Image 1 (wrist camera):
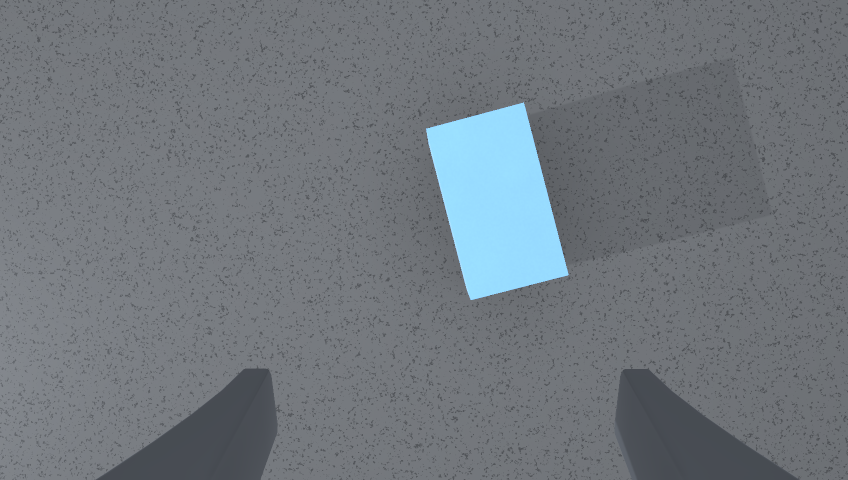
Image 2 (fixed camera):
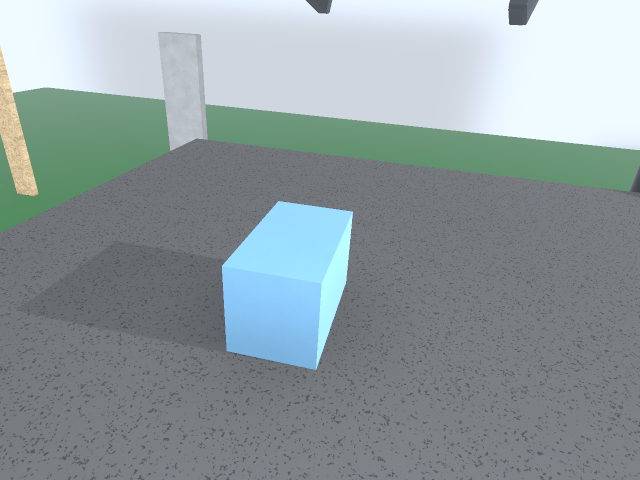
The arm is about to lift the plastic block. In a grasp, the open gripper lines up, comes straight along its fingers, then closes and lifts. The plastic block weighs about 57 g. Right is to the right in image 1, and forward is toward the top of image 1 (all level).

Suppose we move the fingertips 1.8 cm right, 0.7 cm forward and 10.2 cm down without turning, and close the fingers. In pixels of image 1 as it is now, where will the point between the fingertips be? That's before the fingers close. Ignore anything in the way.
[492, 302]

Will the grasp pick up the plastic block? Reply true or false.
false

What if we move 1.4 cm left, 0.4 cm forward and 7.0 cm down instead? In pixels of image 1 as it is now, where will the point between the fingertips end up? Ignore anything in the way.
[399, 323]

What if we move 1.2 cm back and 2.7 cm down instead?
[444, 417]
